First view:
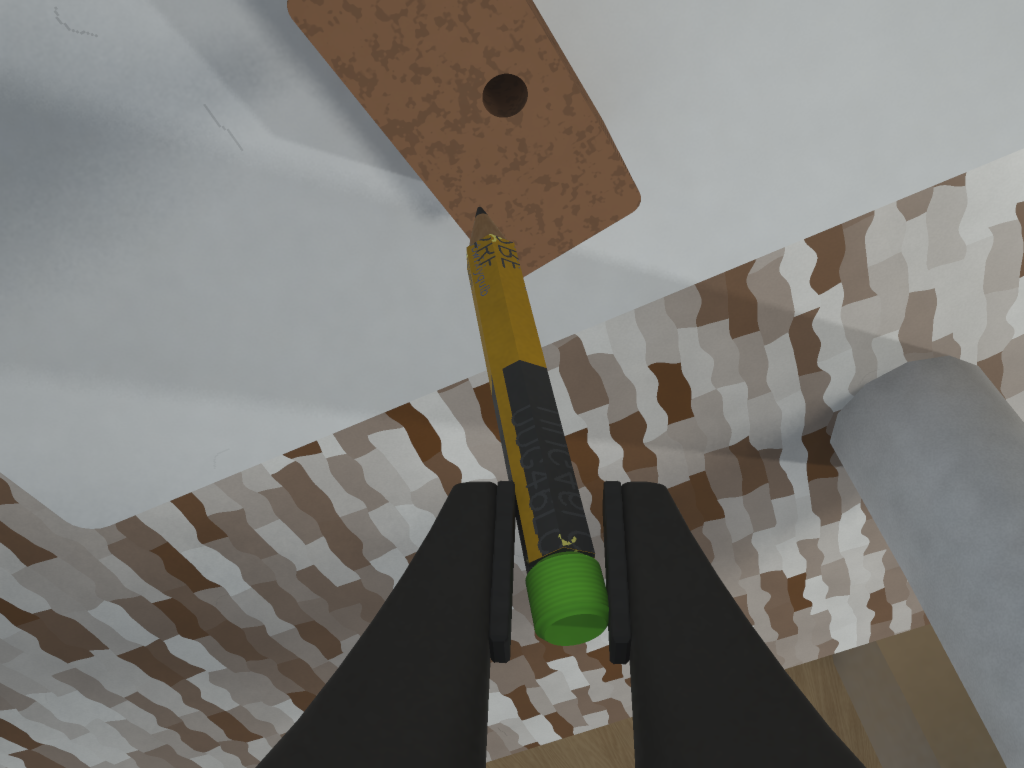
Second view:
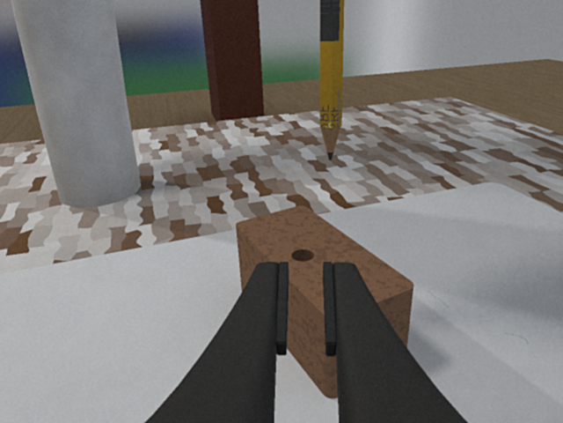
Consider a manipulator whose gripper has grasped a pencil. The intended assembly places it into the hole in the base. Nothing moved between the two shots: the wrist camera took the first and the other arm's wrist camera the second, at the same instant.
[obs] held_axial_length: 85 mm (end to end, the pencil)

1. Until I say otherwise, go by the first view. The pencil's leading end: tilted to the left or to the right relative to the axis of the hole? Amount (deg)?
1 degree right

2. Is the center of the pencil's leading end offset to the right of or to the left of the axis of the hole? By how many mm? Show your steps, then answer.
Leading end at (479, 208), hole at (505, 96)
Gap along the axis ≈ 43.3 mm
Pushed straight in, it lands at (453, 103)
Its miss has a component of 52.0 px to the left
Scale that way ≈ 4.58 px/mm
Offset = 52.0 / 4.58 = 11.4 mm
Answer: 11.4 mm left

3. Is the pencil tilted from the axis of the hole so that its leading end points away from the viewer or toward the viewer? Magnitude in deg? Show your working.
If it were straight, the pencil would be seen about 33° from end-on
It's seen about 36° from end-on
Its tail end leans 36 - 33 = 3° away from the viewer, so its leading end points toward the viewer
Answer: 3 degrees toward

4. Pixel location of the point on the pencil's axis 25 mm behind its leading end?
(500, 298)

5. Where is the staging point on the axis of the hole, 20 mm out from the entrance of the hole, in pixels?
(520, 139)

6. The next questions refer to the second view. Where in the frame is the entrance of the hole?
(302, 255)

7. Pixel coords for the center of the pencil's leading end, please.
(330, 160)

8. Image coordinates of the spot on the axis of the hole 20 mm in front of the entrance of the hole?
(301, 214)

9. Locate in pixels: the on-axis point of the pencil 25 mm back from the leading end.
(330, 95)

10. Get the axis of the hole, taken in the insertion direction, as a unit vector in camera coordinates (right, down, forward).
[0.04, 0.90, 0.44]

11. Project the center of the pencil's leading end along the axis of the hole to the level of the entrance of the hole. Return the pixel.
(329, 254)

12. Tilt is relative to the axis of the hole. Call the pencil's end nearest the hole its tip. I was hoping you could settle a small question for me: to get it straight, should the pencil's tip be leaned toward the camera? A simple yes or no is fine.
No

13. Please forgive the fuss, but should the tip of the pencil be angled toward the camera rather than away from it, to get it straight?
No
